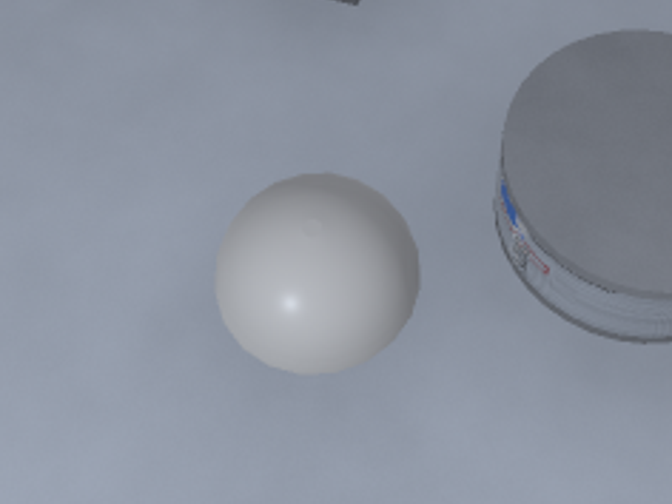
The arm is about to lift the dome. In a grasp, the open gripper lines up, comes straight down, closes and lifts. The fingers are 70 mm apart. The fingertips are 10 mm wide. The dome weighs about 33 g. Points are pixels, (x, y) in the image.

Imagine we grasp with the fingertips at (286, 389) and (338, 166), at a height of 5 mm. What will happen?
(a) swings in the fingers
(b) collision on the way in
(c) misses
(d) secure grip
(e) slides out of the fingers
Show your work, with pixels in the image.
Way in: clear.
The fingers overlap it by 24 mm from their tips.
Width at the pads: 57 mm
Once gripped, the pads press on it about 15° from head-on.
Weight: about 33 g
Center of mass: (316, 258), 1 mm horizontally from the middle of where it's gripped
The pads can hold that.
Answer: d
